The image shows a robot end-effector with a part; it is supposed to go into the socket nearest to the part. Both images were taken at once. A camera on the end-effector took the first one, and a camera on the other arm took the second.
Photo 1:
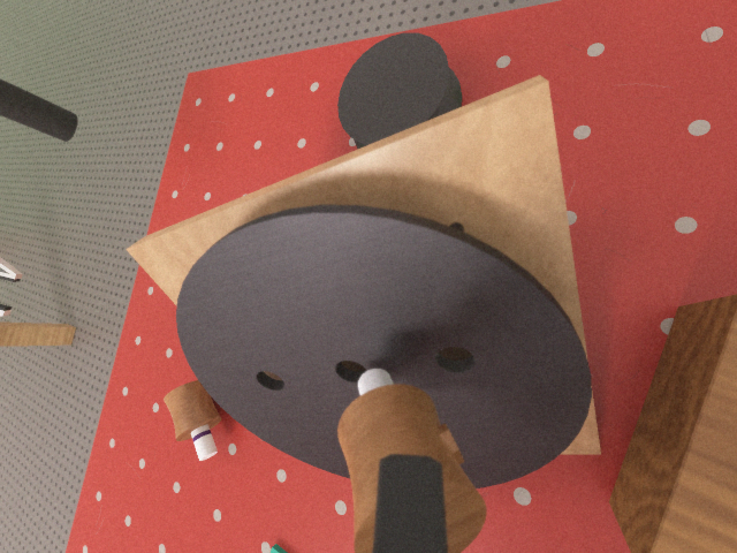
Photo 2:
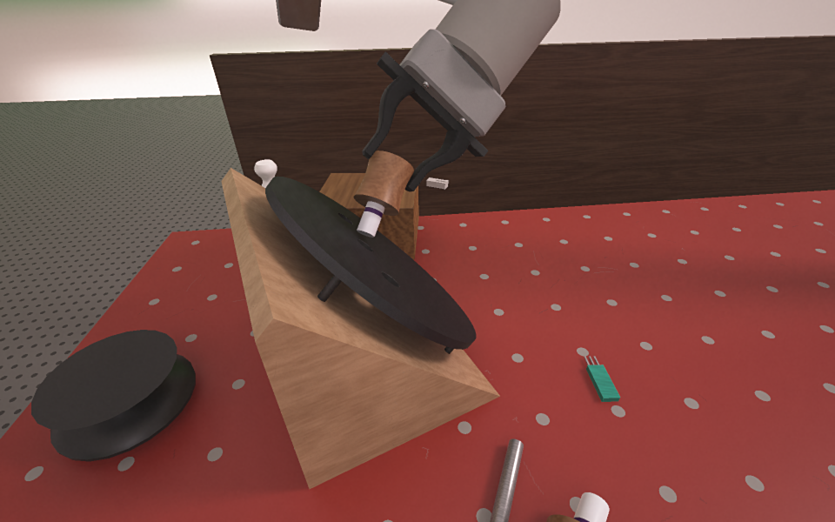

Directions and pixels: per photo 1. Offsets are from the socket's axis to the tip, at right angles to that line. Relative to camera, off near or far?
Near
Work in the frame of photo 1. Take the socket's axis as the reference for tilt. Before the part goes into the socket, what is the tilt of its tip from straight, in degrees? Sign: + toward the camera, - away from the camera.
-19°
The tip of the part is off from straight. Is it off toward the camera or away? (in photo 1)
away
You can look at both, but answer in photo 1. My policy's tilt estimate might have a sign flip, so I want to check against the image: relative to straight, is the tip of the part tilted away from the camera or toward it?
The tip is tilted away from the camera.
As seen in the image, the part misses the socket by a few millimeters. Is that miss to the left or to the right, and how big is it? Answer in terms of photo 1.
To the right, 9.7 mm
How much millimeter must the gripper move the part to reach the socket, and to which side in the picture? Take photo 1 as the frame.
9.7 mm to the left
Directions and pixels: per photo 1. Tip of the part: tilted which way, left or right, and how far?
20° to the left
